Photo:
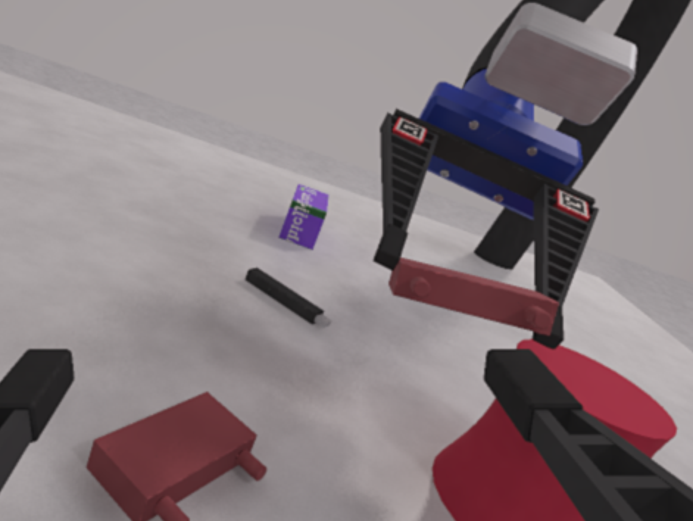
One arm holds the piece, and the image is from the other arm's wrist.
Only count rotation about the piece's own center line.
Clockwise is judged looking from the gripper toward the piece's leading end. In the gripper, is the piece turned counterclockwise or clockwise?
Clockwise
